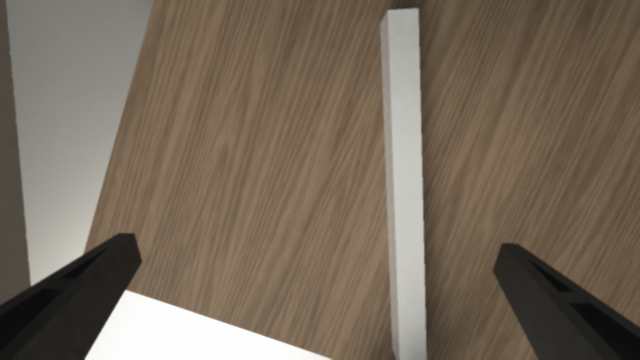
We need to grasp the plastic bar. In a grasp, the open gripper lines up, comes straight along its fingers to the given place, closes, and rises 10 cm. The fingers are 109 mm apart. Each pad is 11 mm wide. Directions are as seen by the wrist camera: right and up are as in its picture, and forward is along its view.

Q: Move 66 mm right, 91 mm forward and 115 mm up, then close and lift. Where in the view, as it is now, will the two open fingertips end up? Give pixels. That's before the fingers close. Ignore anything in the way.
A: (338, 13) and (531, 19)

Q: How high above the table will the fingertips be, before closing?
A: 44 mm

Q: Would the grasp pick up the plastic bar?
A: No.

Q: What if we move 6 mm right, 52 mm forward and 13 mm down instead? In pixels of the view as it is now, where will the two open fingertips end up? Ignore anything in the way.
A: (211, 253) and (450, 259)

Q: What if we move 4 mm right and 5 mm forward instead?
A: (159, 244) and (501, 253)

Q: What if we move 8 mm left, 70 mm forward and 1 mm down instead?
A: (194, 222) and (409, 228)

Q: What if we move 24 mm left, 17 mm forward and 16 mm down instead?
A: (96, 284) and (405, 292)
